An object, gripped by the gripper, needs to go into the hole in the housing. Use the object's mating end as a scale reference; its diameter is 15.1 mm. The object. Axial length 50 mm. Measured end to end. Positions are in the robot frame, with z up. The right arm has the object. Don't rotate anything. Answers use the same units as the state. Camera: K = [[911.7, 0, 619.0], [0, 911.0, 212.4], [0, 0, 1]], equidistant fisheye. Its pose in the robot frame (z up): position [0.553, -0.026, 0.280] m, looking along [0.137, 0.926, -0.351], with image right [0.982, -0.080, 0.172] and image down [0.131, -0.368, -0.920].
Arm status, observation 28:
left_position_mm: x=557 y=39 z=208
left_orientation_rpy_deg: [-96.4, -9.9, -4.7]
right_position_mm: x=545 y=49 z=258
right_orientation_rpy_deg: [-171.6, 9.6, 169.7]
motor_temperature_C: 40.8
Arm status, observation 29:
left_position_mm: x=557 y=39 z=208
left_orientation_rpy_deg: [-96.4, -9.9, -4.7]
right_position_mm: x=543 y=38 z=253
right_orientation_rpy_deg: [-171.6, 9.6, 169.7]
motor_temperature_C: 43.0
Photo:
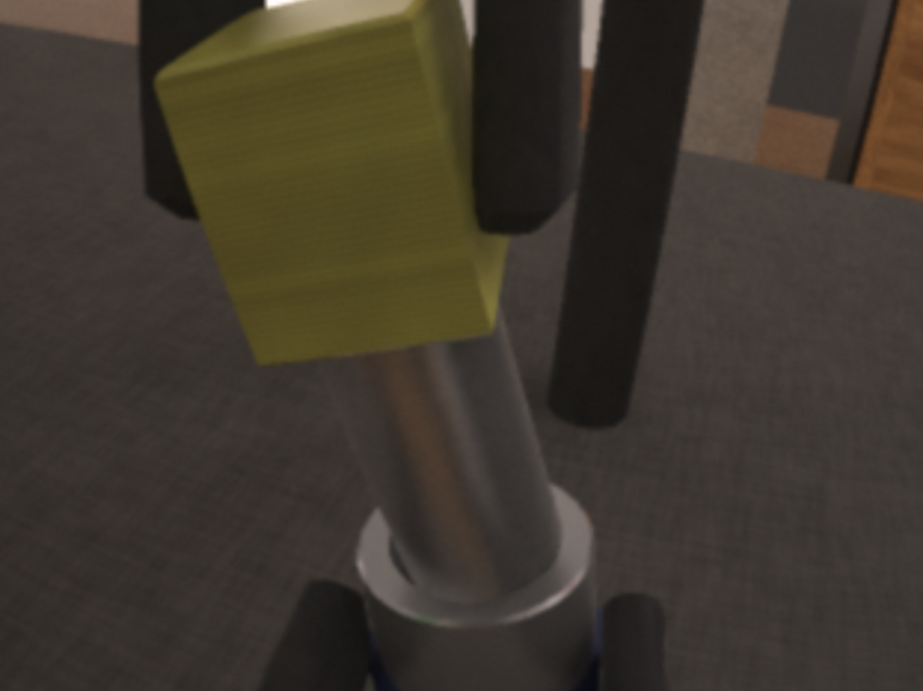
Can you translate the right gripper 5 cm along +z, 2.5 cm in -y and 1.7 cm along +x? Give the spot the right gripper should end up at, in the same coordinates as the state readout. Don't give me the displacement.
x=560 y=13 z=303
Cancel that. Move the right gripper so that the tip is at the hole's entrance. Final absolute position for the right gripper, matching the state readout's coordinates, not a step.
x=542 y=40 z=251
